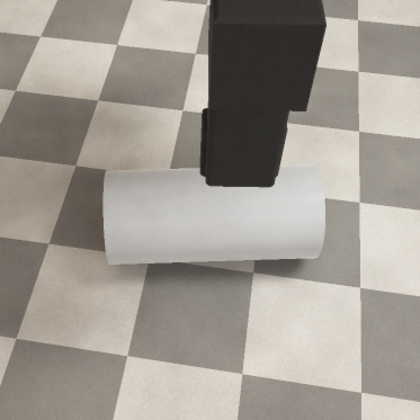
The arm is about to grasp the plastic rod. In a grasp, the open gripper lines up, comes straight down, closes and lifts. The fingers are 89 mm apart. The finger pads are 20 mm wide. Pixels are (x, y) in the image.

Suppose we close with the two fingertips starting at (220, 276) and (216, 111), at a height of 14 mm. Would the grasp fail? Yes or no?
No
